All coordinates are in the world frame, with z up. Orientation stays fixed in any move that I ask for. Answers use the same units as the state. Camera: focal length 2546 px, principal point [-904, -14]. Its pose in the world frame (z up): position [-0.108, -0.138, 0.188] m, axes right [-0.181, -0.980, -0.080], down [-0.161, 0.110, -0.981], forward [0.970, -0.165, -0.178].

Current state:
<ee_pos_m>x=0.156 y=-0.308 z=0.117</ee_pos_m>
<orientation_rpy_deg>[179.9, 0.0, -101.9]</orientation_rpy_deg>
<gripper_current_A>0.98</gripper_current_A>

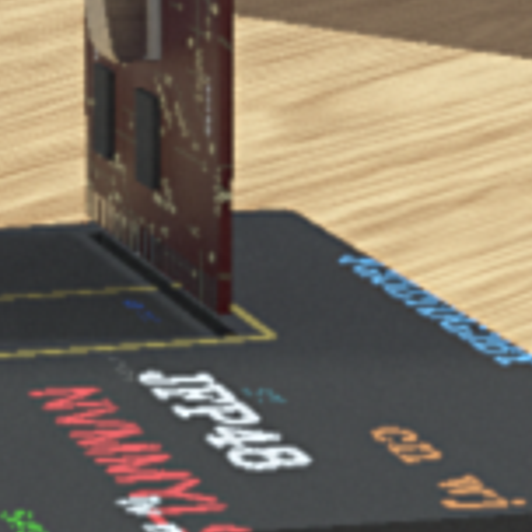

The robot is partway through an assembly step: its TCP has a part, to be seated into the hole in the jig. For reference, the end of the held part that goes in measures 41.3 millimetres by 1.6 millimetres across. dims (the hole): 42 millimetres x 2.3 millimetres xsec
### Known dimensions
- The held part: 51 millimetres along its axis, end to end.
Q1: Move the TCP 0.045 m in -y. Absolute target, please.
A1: x=0.156 y=-0.353 z=0.117
